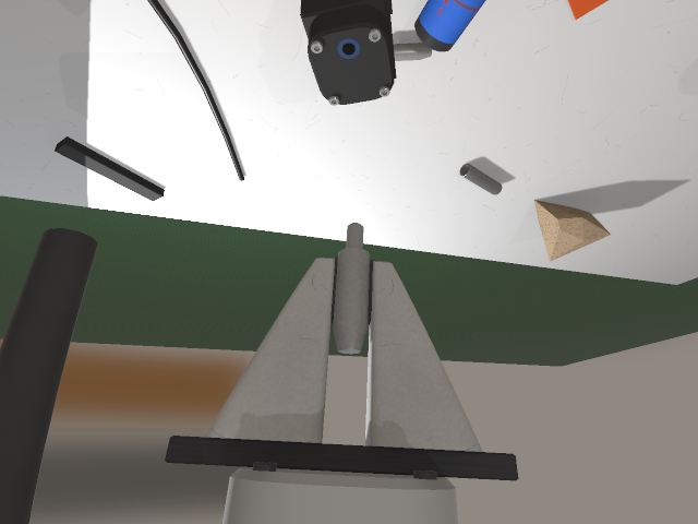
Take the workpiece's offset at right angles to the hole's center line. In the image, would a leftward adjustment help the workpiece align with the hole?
Yes
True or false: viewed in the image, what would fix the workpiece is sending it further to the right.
False
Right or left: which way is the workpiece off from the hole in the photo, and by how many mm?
Right, 1.1 mm
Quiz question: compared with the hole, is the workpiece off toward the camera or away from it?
Away from it
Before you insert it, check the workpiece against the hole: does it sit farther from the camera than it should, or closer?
Farther
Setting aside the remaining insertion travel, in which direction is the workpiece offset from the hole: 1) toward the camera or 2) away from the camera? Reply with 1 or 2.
2
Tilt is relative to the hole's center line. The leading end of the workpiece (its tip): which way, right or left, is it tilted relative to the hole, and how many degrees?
Right, 4°
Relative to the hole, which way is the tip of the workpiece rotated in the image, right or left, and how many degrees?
Right, 4 degrees
